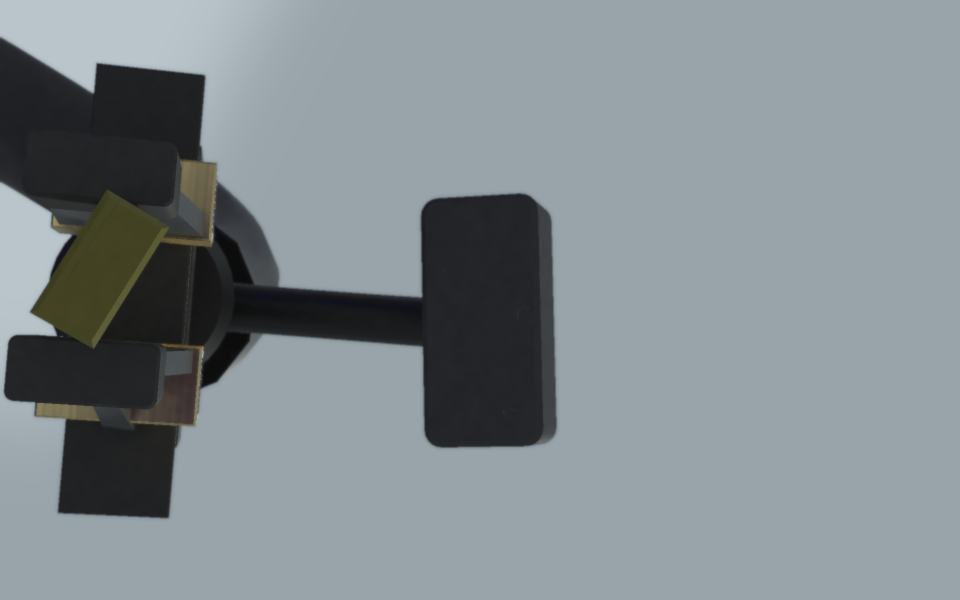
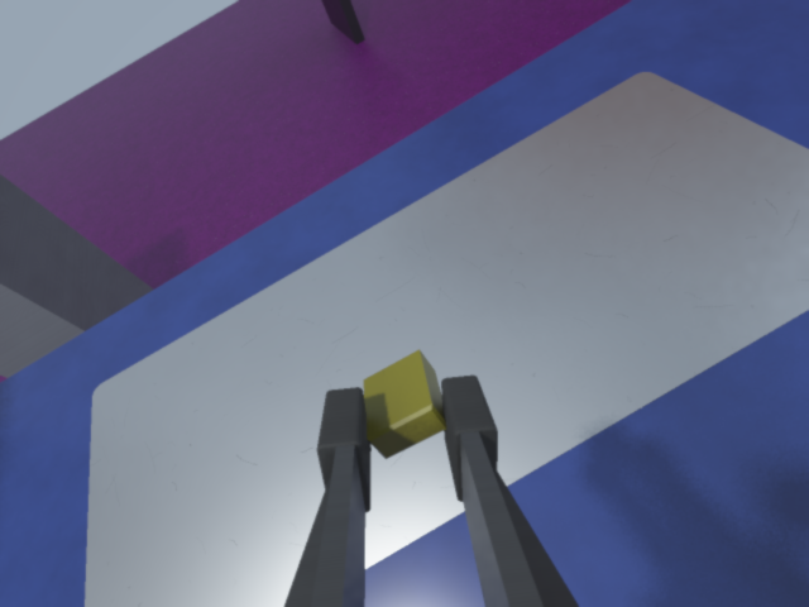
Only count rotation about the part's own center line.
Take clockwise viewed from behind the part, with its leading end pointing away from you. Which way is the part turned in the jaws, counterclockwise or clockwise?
Counterclockwise
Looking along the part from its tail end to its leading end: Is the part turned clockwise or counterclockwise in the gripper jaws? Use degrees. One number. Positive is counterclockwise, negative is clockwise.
26
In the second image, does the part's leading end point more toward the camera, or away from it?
Away
